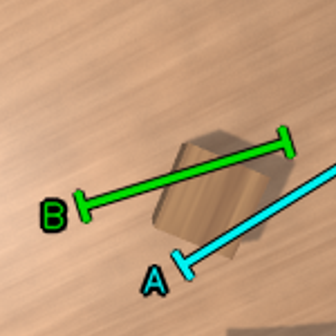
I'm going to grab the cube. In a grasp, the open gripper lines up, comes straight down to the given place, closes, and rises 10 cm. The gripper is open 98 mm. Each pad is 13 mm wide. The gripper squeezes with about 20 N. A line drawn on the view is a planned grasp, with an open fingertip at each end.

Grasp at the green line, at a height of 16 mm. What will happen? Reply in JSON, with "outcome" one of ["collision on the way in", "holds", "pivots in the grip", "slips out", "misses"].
{"outcome": "slips out"}
